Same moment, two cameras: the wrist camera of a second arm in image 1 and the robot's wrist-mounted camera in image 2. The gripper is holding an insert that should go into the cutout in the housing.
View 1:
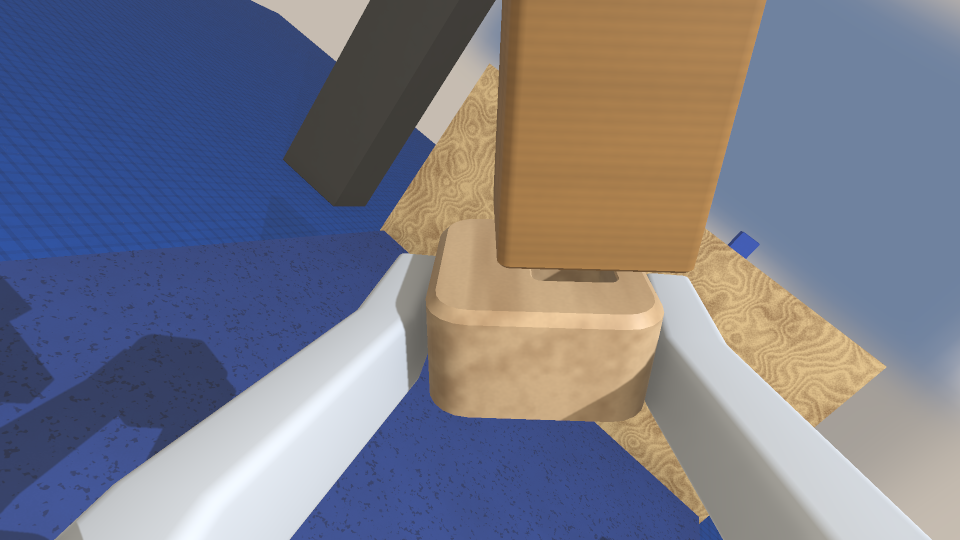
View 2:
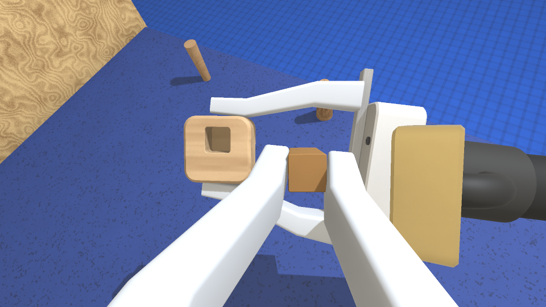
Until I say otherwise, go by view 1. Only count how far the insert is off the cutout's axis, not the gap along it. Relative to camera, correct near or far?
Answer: Far
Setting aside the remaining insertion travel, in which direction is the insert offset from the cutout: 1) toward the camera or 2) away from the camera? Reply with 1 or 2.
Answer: 1
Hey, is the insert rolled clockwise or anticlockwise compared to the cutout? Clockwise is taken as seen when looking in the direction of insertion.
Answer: anticlockwise
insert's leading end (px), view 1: [580, 230]
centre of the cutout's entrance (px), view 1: [570, 260]
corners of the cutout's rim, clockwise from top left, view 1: [528, 242], [603, 244], [619, 282], [532, 279]
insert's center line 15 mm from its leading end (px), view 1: [608, 26]
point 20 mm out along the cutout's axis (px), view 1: [581, 162]
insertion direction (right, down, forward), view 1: [-0.01, 0.88, 0.48]
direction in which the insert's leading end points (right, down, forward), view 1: [-0.03, 0.87, 0.49]
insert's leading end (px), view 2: [302, 161]
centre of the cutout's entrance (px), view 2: [217, 140]
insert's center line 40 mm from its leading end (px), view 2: [307, 172]
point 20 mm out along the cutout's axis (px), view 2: [207, 141]
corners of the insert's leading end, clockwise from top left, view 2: [288, 147], [316, 147], [316, 175], [289, 175]
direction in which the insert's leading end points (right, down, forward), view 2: [0.07, -0.07, 1.00]
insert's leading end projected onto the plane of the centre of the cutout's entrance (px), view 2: [301, 155]
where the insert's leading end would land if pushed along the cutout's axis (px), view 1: [550, 479]
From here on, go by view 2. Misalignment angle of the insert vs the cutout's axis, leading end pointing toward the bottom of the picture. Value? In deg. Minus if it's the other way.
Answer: +1
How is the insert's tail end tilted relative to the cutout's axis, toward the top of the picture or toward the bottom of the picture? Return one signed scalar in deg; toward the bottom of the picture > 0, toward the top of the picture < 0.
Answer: -1
